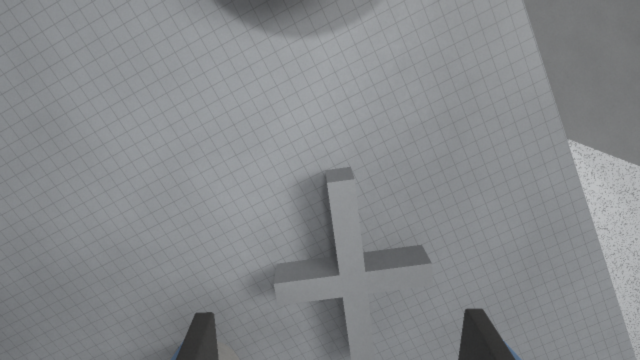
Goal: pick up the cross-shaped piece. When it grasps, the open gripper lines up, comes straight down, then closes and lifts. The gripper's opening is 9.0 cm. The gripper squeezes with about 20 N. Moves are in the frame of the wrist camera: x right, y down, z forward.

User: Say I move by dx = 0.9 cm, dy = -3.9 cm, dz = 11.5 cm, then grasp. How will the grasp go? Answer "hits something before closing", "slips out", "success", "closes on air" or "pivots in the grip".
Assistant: closes on air

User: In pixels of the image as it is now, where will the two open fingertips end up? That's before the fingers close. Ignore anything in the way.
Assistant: [275, 210] and [414, 209]

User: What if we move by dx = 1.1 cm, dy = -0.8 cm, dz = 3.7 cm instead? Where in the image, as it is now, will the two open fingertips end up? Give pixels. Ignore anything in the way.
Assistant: [260, 291] and [456, 288]

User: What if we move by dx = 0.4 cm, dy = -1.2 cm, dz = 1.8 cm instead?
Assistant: [237, 295] and [454, 292]
